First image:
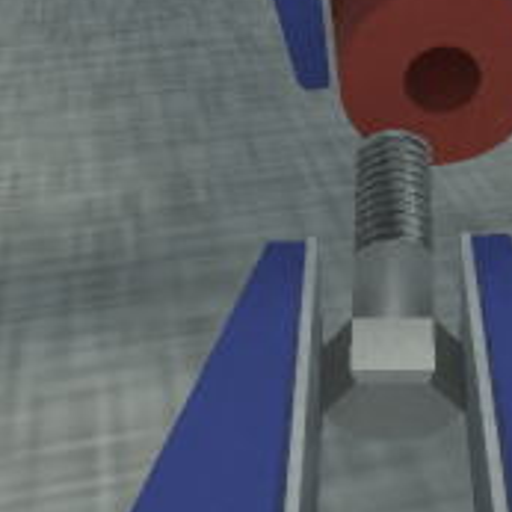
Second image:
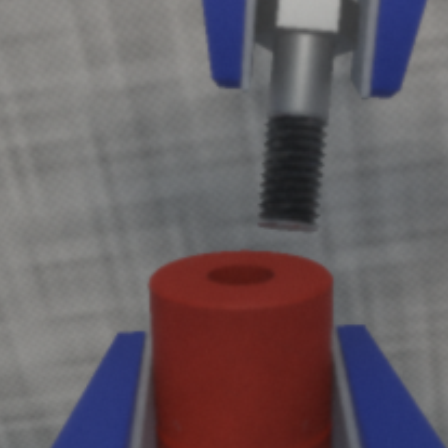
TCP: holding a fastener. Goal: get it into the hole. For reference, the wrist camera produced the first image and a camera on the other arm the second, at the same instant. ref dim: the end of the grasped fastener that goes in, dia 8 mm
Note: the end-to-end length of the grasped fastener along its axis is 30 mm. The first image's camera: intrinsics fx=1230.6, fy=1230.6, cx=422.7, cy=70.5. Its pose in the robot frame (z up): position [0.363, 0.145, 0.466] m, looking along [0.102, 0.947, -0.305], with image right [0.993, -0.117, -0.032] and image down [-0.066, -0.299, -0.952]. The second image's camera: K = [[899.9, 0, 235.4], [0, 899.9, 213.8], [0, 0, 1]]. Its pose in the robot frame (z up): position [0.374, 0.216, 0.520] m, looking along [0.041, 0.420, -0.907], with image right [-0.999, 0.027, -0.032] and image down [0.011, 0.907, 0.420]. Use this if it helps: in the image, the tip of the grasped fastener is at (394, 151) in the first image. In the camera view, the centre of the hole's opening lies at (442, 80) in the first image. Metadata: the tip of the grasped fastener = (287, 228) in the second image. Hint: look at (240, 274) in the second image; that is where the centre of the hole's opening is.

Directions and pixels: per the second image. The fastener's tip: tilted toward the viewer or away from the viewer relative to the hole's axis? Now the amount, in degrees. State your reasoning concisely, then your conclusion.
If it were straight, the fastener would be seen about 75° from end-on
It's seen about 95° from end-on
Its rear end leans 95 - 75 = 20° away from the viewer, so its tip points toward the viewer
Final answer: Toward, 20°
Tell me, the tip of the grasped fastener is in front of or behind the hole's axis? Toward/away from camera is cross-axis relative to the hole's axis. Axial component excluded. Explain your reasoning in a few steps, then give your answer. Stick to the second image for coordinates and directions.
The second image: tip at (287, 228), hole at (240, 274)
The first image: tip at (394, 151), hole at (442, 80)
Let g be the gap along the axis, d the offset away from the second image's camera, and s the offset to the right in the second image
s ≈ 5.7 mm
In the second image it looks 5.6 mm out along the axis: 0.95 g + 0.3 d - 0.01 s = 5.6
In the first image it looks 5.8 mm out along the axis: 0.5 g + 0.84 d - 0.19 s = 5.8
Solving: g = 4.1 mm, d = 5.7 mm
Final answer: Behind
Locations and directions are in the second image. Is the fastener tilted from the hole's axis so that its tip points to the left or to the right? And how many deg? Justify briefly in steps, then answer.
Tip at (287, 228)
20 mm back along its center line: (301, 71)
If it were straight, that would be at (285, 66)
The difference has a component of 17.7 px to the right
At about 8.16 px/mm, that's 17.7 / 8.16 = 2.2 mm
Its rear end leans asin(2.2 / 20) = 6° that way, so its tip points to the left
Final answer: Left, 6°
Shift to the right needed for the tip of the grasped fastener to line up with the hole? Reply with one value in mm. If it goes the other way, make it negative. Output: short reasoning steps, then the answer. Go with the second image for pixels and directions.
Tip at (287, 228), hole at (240, 274)
Gap along the axis ≈ 4.1 mm
Pushed straight in, it lands at (287, 260)
Its miss has a component of 46.9 px to the right
Scale that way ≈ 8.18 px/mm
Offset = 46.9 / 8.18 = 5.7 mm
Final answer: -5.7
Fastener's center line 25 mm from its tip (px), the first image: (393, 366)
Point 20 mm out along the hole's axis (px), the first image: (471, 185)
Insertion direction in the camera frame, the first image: [-0.12, -0.48, 0.87]
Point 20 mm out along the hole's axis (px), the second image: (237, 107)
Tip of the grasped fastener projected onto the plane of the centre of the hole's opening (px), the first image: (390, 130)
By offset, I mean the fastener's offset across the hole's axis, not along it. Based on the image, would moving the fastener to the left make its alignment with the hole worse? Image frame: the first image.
Yes
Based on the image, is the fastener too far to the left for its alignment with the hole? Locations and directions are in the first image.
Yes
